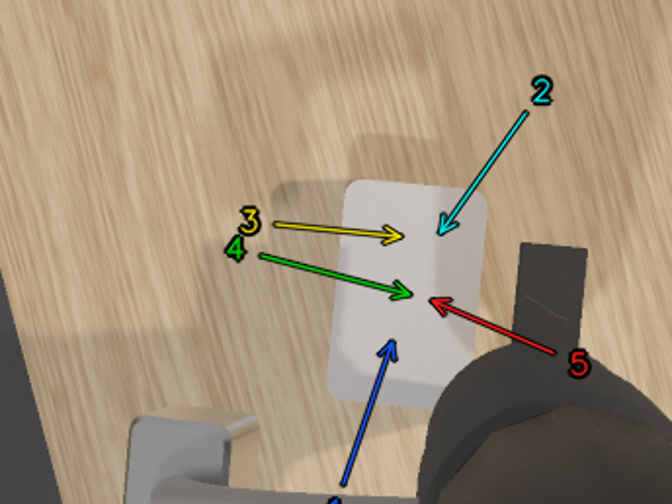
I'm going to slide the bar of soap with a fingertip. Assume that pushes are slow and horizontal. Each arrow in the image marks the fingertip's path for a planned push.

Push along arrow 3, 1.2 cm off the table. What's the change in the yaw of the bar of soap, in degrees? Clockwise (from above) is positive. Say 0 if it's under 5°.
21

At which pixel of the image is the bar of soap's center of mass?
[407, 292]

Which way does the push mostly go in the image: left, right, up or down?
right

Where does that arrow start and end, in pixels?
From [275, 224] to [400, 236]
